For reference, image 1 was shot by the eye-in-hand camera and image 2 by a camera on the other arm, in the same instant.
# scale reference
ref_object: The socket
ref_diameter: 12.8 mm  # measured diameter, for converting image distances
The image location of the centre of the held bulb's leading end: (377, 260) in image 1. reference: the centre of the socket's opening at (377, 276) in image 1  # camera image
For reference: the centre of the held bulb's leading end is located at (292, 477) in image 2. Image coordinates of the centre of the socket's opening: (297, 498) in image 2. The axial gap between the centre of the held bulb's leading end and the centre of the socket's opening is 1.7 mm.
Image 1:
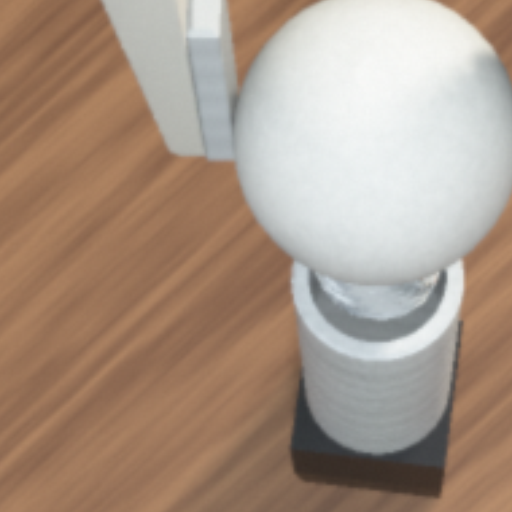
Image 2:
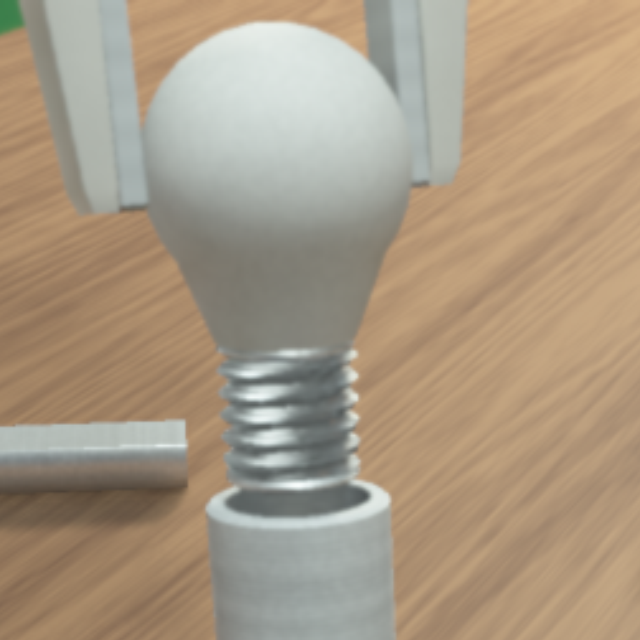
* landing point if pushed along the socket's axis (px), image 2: (294, 496)
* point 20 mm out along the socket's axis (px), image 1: (377, 186)
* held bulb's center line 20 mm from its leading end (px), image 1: (377, 170)
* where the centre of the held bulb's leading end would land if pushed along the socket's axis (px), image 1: (377, 267)
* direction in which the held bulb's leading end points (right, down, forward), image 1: [0.00, 0.20, 0.98]
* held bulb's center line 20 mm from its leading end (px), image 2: (280, 240)
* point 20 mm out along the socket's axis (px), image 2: (284, 261)

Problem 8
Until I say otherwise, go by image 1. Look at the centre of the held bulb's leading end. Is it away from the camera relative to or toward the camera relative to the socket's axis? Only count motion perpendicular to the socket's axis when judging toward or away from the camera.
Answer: away

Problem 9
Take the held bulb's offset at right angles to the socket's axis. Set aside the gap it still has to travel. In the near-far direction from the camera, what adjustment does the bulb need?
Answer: Move it nearer the camera.

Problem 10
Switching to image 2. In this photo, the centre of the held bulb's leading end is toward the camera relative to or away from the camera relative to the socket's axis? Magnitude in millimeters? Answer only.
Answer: 1 mm away
